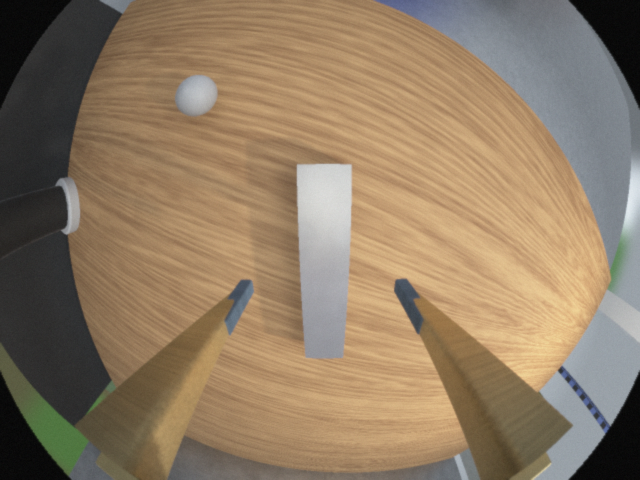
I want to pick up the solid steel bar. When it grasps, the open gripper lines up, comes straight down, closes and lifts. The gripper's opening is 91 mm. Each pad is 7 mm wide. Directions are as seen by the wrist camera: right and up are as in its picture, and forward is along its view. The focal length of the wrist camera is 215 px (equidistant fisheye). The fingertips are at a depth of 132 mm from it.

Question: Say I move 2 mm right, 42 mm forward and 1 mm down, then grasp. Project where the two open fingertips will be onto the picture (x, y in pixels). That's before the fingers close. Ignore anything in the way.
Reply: [270, 276] and [379, 276]

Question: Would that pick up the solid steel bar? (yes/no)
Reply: yes
